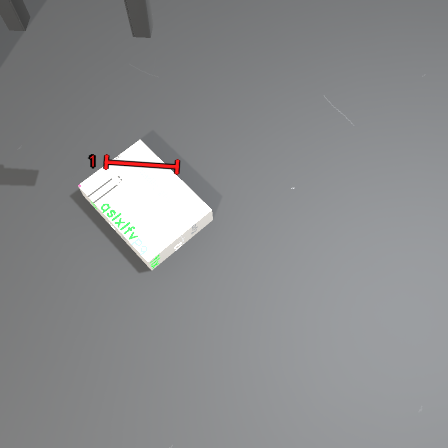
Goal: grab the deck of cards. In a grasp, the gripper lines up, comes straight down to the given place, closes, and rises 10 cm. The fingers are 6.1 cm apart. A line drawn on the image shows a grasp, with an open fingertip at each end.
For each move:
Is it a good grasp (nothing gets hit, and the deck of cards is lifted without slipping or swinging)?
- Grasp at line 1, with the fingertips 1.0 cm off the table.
No.
